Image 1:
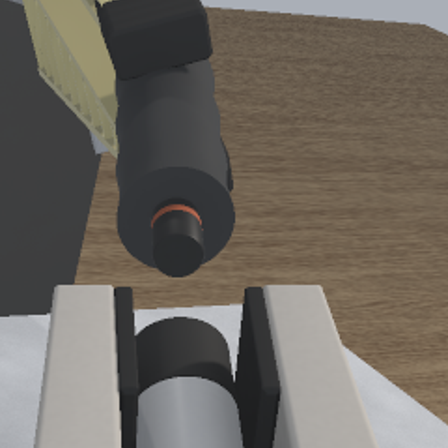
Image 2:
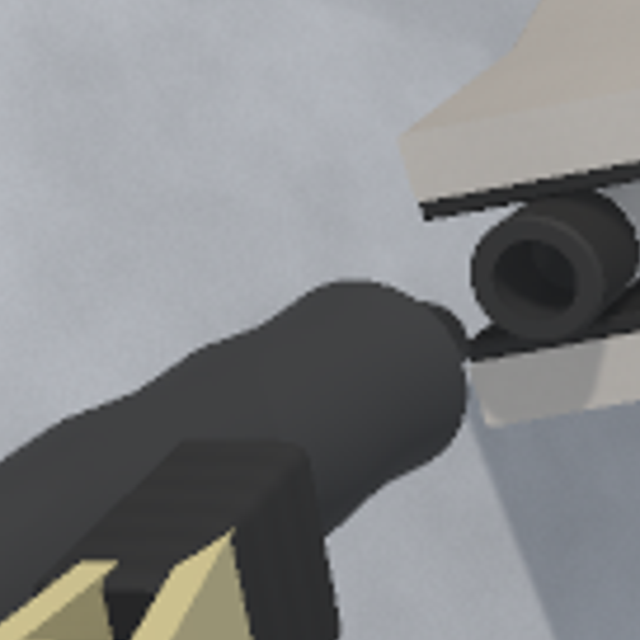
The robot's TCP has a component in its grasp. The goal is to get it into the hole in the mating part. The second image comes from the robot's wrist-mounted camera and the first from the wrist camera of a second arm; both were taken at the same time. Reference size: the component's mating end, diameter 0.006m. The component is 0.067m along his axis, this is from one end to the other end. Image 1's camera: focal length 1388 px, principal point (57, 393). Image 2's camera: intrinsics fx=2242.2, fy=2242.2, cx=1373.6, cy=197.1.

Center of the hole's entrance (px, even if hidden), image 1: (177, 354)
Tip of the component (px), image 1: (178, 256)
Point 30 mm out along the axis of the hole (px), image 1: (161, 194)
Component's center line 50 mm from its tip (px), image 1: (163, 77)
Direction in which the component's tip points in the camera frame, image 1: [-0.03, 0.59, -0.81]
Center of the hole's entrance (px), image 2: (535, 280)
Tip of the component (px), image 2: (431, 339)
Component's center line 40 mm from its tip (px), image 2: (63, 566)
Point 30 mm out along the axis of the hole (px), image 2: (371, 413)
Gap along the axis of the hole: 18 mm
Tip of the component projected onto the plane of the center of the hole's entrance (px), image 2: (524, 266)
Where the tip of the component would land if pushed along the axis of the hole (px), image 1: (189, 358)

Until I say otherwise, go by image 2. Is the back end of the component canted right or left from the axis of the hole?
Left

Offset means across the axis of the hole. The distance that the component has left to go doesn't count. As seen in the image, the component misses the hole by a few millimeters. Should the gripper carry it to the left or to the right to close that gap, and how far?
To the right, 1 mm

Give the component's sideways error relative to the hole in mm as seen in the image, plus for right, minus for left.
-1 mm

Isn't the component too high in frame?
Yes

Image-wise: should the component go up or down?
Down

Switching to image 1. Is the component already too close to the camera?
No
